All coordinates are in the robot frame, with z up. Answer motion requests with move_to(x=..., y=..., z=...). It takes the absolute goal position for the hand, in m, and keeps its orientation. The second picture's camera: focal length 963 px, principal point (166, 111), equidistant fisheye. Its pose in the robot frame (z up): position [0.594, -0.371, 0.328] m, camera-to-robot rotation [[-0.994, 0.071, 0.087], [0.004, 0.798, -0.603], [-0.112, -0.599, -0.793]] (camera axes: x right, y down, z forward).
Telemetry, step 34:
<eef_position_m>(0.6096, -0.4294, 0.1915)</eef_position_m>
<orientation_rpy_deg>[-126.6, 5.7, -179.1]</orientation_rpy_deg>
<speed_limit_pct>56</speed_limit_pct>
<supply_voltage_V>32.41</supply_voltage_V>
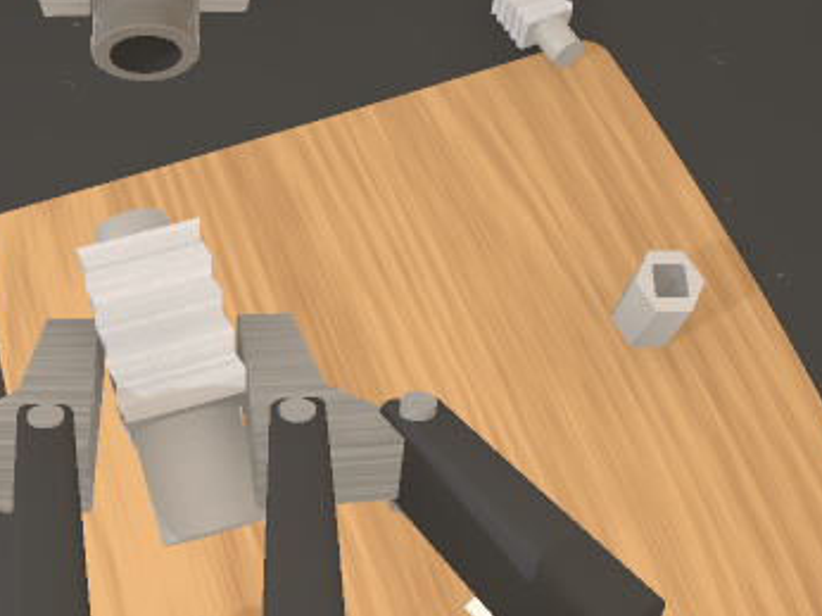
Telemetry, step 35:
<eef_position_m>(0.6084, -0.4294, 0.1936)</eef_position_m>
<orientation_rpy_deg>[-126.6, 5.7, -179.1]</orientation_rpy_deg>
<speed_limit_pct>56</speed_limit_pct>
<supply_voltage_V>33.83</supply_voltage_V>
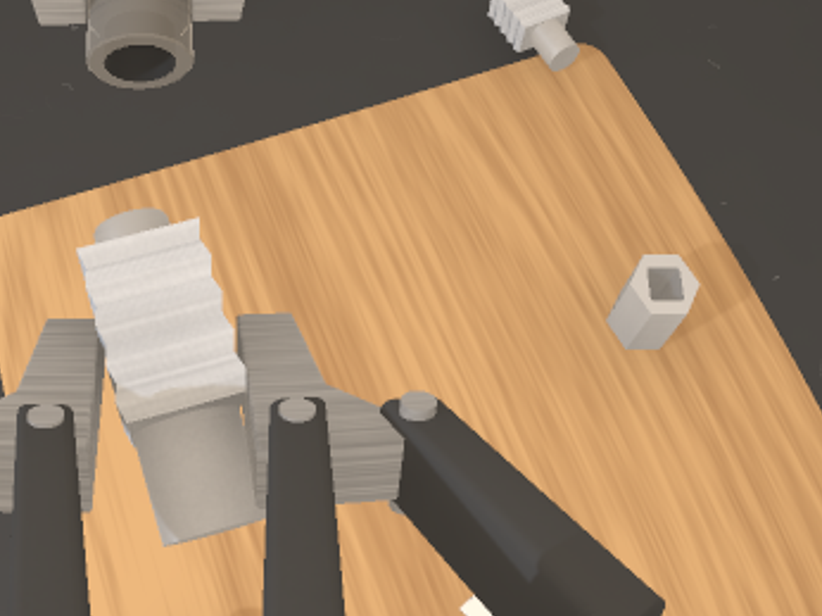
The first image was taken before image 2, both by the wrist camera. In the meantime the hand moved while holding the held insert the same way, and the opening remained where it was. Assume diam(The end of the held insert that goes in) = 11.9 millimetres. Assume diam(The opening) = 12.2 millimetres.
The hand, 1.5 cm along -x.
move_to(x=0.5934, y=-0.4294, z=0.1936)
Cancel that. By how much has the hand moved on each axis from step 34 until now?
(-0.0012, 0.0000, 0.0021)
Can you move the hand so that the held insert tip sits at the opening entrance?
move_to(x=0.6065, y=-0.4574, z=0.1986)
